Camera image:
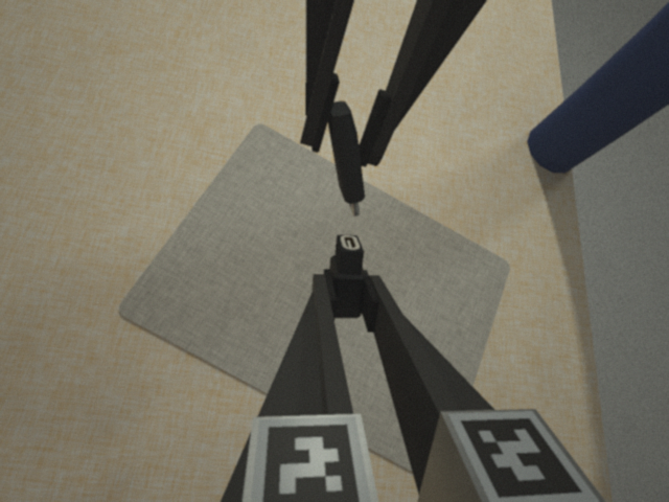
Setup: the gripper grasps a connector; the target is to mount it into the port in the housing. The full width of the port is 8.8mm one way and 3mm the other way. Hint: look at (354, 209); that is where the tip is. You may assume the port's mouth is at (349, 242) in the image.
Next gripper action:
Swing the connector's rear end 11.9° right and 18.2° farther from the camera, pivoting on its tip. Twist it 3.9° clockwise, as seen from its rear end. Move the connector 12 mm closer to the camera. Then push it straight in.

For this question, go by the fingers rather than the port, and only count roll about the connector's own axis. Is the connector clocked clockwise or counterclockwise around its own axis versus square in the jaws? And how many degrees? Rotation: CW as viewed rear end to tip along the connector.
11.4° counterclockwise
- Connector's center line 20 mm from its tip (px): (346, 155)
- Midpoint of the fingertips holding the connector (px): (338, 153)
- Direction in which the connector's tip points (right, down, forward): [0.16, 0.74, 0.66]
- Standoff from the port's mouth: 7 mm
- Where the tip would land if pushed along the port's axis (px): (352, 229)
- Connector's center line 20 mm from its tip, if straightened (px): (360, 149)
